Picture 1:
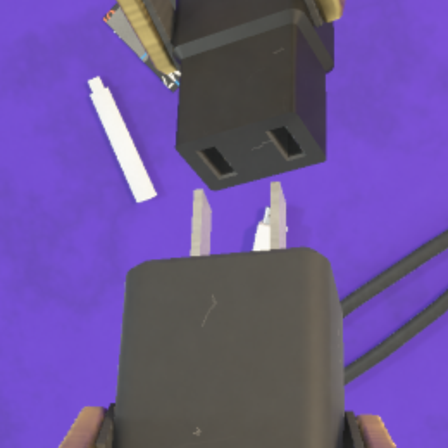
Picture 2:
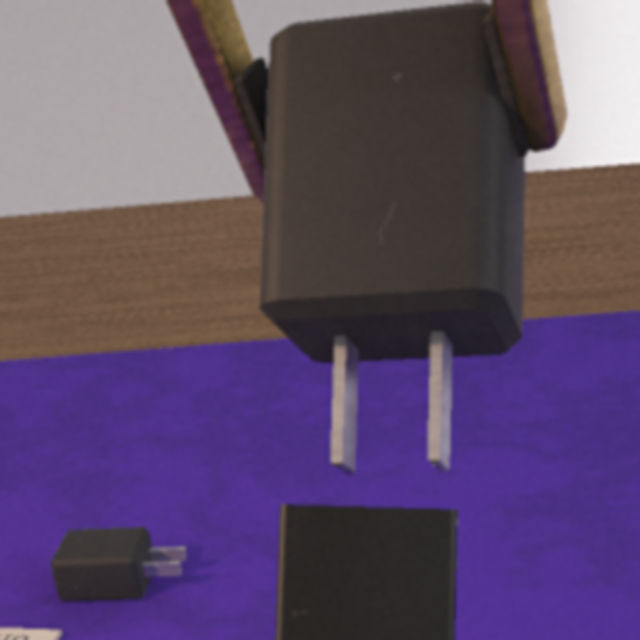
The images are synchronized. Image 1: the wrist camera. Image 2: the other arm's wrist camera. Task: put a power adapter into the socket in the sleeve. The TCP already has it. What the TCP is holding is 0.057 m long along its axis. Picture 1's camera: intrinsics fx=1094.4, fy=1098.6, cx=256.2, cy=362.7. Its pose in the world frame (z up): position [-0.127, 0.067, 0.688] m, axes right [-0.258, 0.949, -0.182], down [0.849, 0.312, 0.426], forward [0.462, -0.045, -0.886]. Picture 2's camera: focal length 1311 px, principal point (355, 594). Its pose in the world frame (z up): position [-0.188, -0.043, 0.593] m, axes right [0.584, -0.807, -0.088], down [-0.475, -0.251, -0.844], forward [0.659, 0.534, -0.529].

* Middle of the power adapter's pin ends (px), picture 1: (240, 195)
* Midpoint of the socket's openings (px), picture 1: (251, 153)
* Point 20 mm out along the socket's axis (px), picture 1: (248, 257)
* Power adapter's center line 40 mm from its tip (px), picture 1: (233, 418)
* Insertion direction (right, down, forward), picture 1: [0.02, -0.90, 0.45]
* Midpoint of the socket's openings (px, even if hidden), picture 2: (368, 515)
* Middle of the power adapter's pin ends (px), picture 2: (390, 468)
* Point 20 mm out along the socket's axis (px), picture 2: (373, 362)
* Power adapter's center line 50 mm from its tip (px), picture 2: (400, 99)
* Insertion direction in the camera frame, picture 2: [-0.03, 0.99, -0.11]
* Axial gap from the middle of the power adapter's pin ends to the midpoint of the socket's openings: 6 mm
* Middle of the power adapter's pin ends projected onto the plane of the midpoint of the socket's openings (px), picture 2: (388, 518)
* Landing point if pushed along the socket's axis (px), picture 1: (241, 163)

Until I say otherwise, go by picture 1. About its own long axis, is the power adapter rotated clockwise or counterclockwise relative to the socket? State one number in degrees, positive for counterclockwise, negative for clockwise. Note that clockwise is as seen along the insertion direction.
-15

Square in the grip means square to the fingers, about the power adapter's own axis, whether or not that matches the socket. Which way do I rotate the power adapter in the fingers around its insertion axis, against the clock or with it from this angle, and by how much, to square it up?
With the clock, 13°

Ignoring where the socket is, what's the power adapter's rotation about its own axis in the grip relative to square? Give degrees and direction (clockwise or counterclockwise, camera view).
13° counterclockwise

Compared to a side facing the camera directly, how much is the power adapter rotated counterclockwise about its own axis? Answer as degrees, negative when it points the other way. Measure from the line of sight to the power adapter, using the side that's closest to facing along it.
13

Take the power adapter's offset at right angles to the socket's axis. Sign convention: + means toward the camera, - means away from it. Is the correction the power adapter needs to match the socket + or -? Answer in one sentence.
The correction is +.

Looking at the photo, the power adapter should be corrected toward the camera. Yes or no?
Yes
